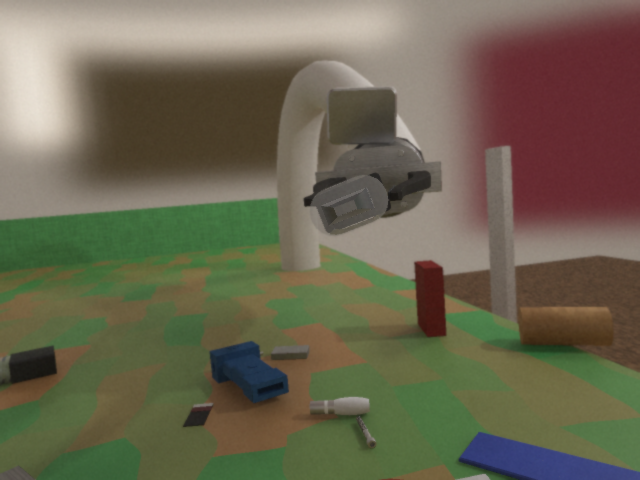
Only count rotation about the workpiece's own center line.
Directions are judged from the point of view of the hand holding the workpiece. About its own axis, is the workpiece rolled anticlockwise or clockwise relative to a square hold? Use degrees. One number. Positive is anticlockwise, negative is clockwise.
-18

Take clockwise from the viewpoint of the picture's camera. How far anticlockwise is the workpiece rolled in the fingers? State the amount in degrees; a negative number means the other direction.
18

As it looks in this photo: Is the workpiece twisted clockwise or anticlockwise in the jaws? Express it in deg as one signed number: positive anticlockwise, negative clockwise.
18

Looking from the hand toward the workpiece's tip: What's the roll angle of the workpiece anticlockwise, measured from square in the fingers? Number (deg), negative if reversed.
-18

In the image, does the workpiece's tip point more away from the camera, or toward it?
Toward
